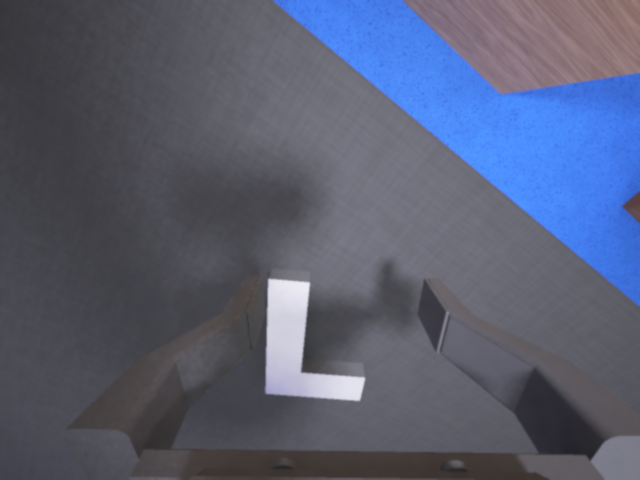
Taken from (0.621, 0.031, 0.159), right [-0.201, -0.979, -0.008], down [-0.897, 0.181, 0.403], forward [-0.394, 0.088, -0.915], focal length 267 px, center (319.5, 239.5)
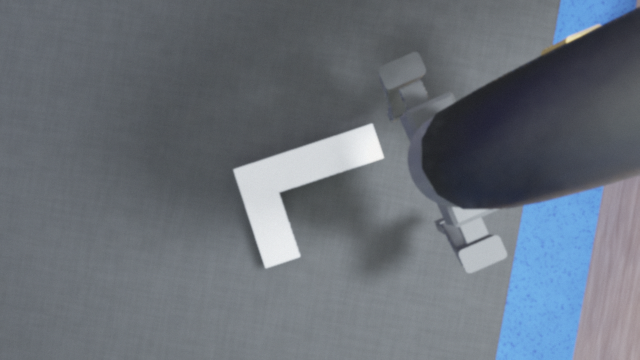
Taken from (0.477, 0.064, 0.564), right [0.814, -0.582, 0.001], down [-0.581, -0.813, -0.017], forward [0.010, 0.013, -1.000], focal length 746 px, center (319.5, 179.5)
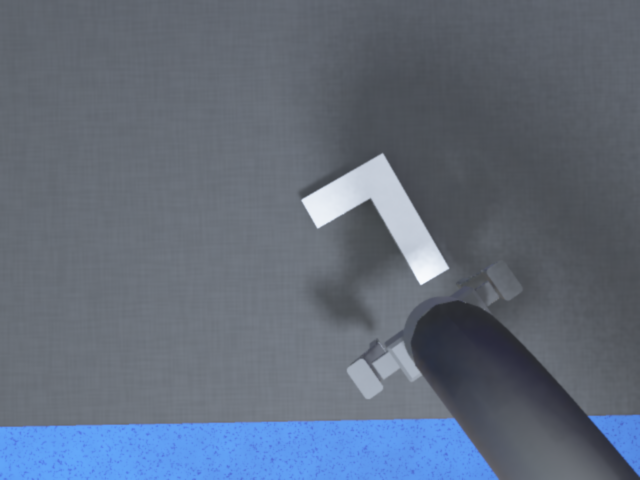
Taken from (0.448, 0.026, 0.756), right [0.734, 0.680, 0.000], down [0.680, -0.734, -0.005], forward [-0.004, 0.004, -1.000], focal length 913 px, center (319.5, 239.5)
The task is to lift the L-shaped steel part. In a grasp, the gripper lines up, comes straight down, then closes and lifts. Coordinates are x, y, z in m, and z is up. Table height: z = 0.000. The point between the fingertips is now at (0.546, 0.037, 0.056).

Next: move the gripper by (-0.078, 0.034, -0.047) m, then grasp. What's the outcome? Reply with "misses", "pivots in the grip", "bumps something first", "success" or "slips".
success

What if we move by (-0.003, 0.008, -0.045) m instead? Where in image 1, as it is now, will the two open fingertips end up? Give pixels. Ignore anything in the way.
(268, 258) and (384, 259)

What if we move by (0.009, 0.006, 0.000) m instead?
(246, 280) and (406, 282)
